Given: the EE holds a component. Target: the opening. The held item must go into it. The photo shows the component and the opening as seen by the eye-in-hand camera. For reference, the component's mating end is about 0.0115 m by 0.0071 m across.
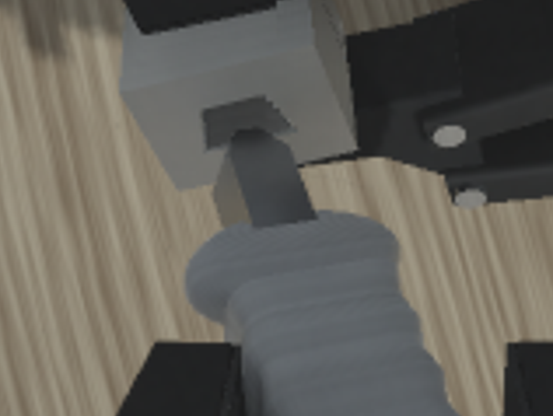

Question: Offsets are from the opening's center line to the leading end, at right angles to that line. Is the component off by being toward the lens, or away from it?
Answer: Away from the lens, 1.7 mm.
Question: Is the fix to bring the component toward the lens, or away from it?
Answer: Toward the lens, 1.7 mm.
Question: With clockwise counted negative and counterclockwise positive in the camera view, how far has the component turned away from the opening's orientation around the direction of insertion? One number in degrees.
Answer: -23°
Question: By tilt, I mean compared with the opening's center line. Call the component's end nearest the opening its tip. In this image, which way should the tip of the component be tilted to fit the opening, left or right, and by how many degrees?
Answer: Right, 13 degrees
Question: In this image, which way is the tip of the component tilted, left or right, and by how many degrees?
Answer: Left, 13 degrees
